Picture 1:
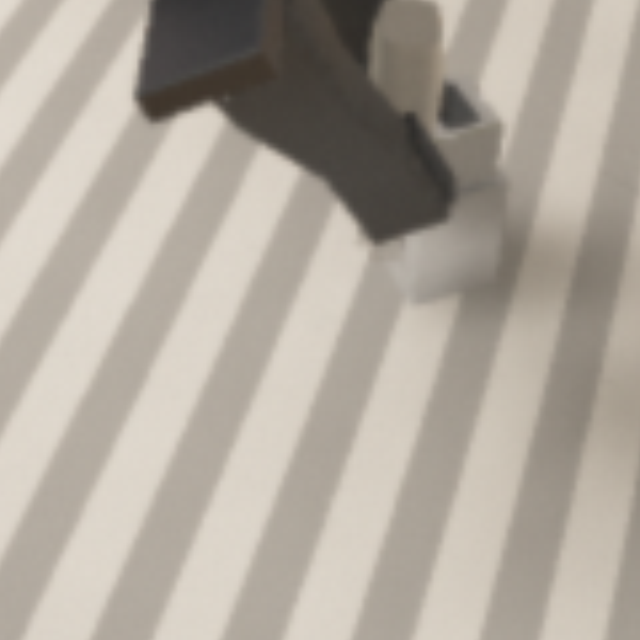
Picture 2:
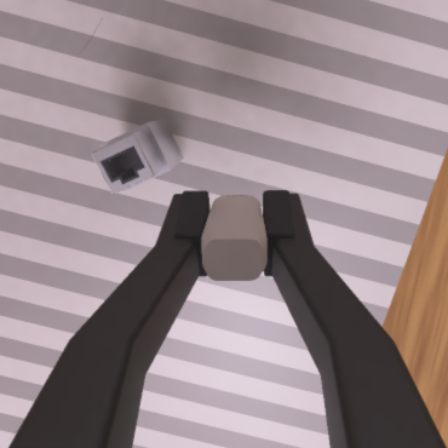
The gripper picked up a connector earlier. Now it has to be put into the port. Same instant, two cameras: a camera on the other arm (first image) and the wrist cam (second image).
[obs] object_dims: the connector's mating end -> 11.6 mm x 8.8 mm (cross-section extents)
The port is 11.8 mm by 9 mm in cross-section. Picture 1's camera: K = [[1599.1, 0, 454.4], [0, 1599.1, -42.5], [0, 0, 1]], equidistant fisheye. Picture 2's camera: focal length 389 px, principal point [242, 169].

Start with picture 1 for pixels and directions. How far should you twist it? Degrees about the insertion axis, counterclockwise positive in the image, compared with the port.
+24

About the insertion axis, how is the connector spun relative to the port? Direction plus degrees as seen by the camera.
CW 24°

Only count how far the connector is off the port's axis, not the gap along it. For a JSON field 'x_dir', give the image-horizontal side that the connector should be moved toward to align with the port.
right

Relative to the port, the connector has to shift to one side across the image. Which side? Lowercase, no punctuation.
right

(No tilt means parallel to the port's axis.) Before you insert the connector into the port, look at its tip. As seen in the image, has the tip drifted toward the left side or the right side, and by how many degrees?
The left side, 2 degrees

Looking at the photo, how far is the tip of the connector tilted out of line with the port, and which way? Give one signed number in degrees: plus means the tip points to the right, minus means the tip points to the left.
-2°

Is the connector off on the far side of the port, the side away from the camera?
No

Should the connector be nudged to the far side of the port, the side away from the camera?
Yes
